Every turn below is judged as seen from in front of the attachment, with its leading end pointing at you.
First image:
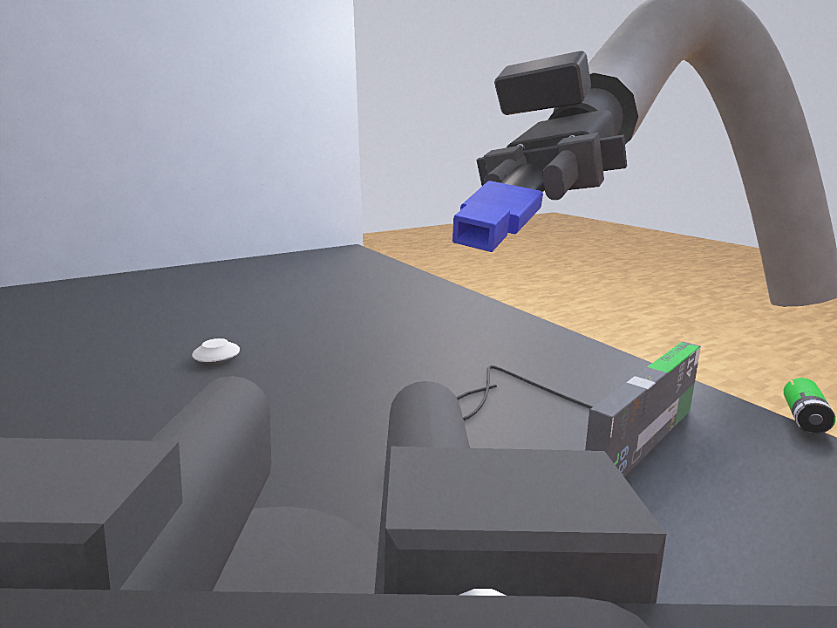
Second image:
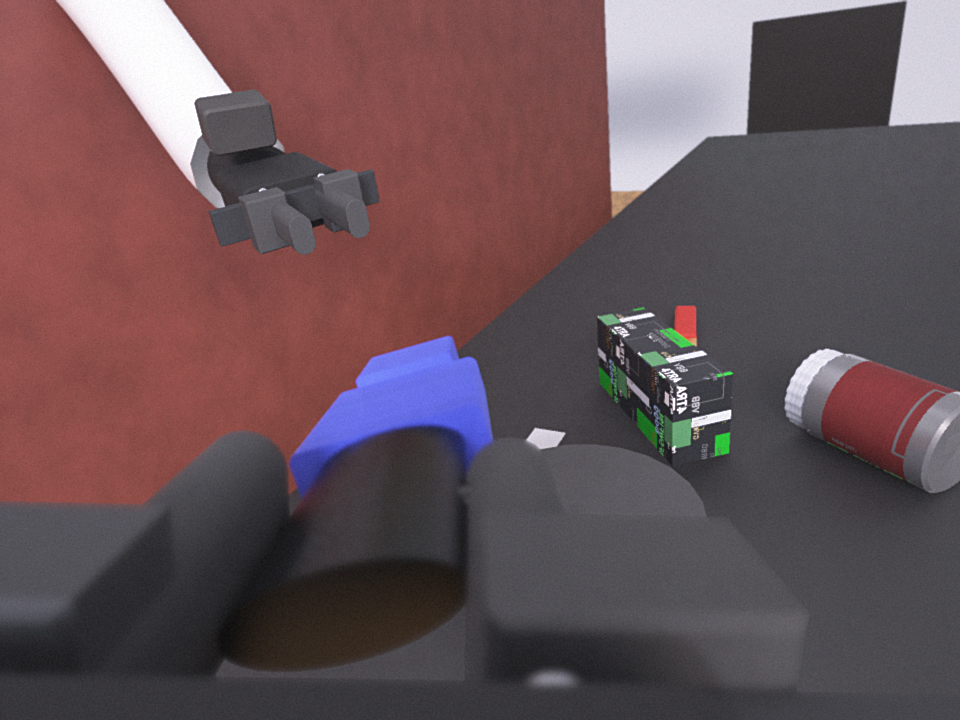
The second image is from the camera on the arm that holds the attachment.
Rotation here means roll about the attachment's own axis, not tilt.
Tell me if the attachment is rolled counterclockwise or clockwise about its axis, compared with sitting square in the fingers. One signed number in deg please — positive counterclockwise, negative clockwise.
-18
